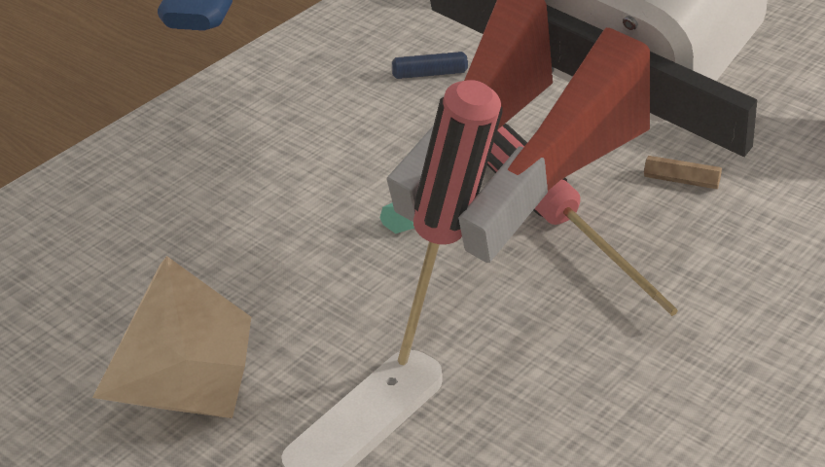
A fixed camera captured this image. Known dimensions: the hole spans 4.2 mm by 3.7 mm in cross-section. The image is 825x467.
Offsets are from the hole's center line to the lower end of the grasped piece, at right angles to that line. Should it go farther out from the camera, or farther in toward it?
Farther in toward the camera, 8.9 mm.
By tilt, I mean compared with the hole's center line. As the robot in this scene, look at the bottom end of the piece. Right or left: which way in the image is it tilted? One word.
left
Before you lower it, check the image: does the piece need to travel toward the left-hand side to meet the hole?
Yes
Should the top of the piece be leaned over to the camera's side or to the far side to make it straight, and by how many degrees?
To the far side, 9.7 degrees.
